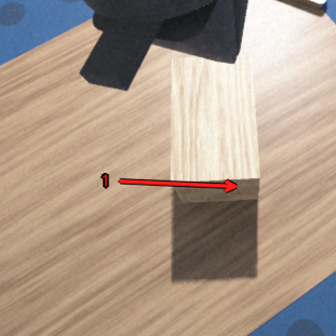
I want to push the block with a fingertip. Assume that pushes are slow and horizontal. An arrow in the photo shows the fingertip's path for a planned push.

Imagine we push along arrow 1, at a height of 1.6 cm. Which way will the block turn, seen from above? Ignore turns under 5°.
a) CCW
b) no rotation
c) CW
a

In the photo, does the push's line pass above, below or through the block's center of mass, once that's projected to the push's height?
Below it

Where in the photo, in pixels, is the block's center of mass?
(216, 130)
